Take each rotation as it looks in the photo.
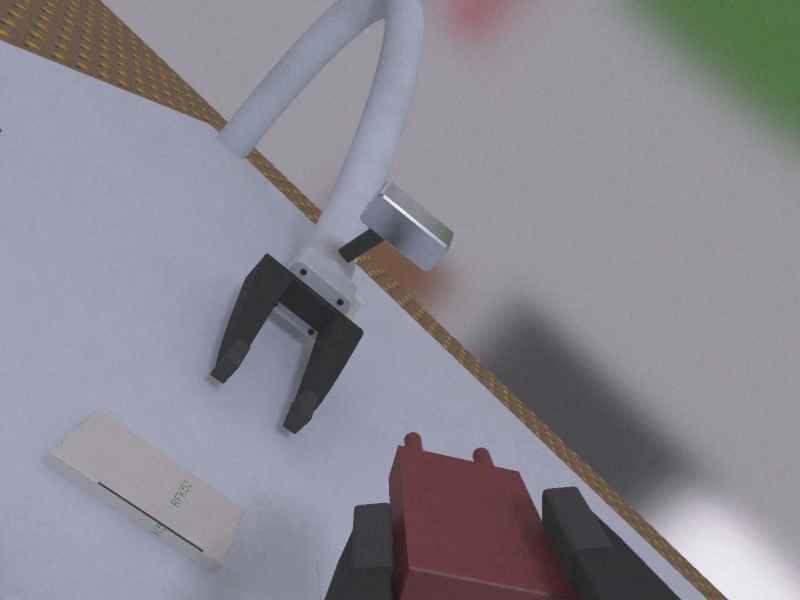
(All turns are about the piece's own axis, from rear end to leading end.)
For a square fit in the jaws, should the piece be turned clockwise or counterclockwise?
Counterclockwise

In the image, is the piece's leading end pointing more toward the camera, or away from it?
Away

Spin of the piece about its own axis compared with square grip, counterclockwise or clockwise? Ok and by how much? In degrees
Clockwise, 19 deg
